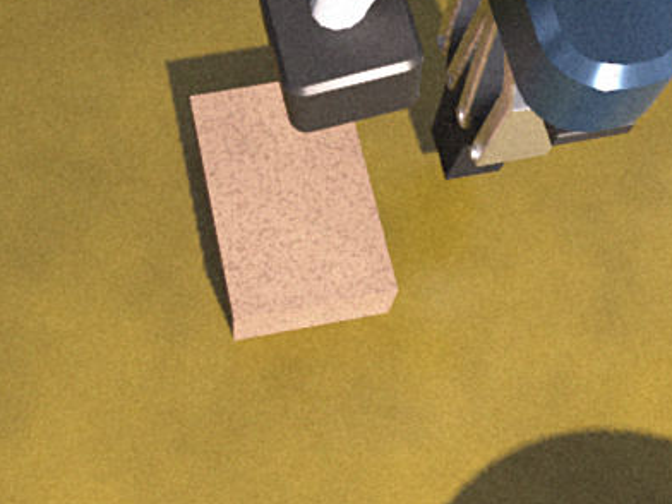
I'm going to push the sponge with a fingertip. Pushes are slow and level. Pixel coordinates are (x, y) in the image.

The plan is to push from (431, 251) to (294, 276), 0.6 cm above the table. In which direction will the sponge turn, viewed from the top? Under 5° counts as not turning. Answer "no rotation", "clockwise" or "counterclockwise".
clockwise

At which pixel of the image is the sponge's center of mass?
(288, 203)
